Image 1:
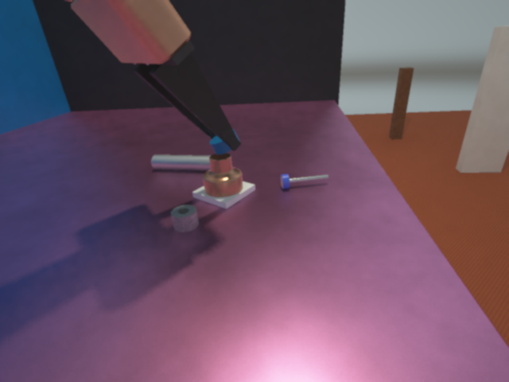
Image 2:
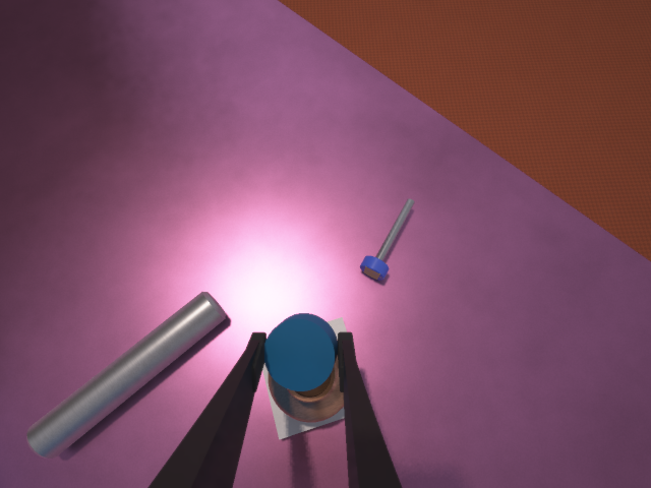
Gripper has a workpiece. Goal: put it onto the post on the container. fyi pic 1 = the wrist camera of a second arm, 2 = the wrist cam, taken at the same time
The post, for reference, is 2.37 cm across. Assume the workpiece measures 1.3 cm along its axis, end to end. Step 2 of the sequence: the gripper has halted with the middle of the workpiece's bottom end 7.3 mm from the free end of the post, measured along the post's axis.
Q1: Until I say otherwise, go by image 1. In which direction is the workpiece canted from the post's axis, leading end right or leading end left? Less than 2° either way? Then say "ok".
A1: right
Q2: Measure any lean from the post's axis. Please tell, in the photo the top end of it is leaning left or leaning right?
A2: left
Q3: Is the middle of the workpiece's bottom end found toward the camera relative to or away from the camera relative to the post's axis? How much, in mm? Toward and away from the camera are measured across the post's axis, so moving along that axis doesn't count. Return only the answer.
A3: away, 7 mm
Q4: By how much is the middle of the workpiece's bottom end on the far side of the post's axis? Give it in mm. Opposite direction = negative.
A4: 7
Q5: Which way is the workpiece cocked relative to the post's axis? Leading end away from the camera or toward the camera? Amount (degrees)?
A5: away, 2.4°
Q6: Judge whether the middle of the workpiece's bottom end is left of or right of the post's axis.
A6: right
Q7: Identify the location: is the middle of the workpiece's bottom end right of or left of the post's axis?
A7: right
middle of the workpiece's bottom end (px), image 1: (227, 147)
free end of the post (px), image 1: (220, 156)
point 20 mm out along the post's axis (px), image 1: (217, 138)
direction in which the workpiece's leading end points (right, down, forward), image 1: [0.42, 0.77, 0.49]
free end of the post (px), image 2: (309, 374)
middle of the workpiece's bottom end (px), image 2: (304, 346)
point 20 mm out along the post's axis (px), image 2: (307, 373)
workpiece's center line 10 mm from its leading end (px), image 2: (300, 352)
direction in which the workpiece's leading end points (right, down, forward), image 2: [0.14, -0.01, 0.99]
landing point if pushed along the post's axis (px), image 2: (305, 347)
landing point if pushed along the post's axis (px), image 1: (228, 153)
